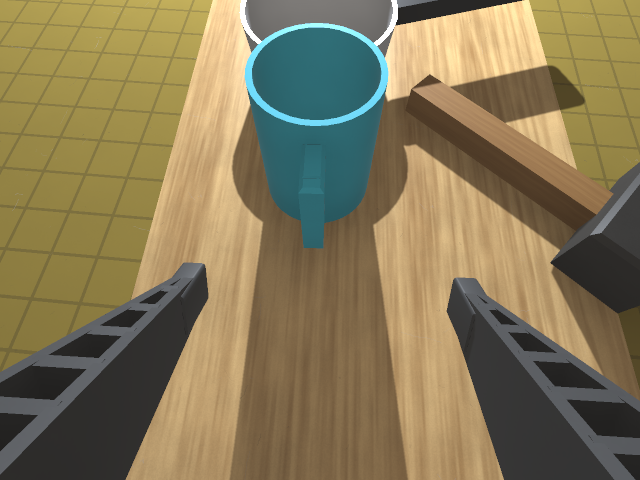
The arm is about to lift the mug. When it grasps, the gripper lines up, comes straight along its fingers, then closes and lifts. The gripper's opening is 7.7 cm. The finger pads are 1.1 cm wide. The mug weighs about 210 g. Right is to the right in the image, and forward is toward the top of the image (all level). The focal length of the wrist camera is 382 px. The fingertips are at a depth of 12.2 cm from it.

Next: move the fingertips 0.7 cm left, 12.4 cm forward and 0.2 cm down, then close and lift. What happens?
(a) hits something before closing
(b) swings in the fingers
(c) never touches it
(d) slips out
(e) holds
c

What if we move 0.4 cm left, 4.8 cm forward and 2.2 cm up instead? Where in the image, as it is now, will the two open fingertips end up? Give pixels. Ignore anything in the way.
(196, 118) and (436, 129)

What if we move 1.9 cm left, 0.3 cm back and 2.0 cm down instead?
(168, 306) and (380, 319)

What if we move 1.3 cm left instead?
(165, 281) and (407, 294)
